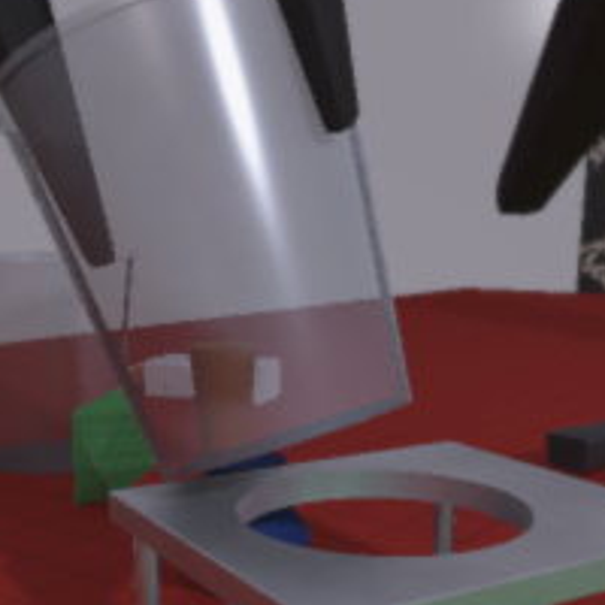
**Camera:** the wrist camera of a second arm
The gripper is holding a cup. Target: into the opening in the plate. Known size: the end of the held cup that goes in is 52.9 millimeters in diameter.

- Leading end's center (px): [287, 439]
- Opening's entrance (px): [383, 507]
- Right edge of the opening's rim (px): [531, 509]
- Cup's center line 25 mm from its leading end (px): [249, 322]
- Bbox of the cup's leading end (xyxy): [164, 399, 411, 480]
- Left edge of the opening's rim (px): [237, 504]
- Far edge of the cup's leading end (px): [298, 430]
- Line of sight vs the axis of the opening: 73.3 degrees
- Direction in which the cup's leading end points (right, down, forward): [0.31, 0.95, 0.08]
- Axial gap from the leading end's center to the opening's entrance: 10.6 mm
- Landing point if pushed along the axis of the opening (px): [287, 489]

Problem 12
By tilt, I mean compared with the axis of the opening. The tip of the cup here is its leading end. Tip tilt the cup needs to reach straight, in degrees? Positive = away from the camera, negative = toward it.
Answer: +9.1°

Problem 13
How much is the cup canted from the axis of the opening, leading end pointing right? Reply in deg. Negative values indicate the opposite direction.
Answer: +18.5

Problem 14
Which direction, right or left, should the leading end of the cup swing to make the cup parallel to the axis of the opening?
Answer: Left

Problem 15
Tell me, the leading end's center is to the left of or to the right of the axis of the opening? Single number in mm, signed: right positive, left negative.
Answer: -19.3

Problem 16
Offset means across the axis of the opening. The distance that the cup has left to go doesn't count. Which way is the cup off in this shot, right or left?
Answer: It's off to the left.

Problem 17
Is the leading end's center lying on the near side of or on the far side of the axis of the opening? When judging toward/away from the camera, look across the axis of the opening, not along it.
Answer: Far side

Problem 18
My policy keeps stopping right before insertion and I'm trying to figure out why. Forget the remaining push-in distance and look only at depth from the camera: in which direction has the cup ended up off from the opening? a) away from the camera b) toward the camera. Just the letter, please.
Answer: a
